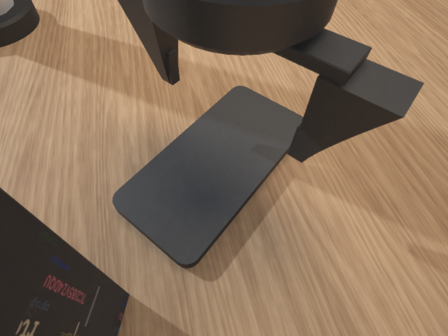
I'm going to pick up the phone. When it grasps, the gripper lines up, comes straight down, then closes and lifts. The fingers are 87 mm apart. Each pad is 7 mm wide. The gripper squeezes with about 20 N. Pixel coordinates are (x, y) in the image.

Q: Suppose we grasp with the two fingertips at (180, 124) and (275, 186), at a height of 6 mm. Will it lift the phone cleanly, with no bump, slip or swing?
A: Yes
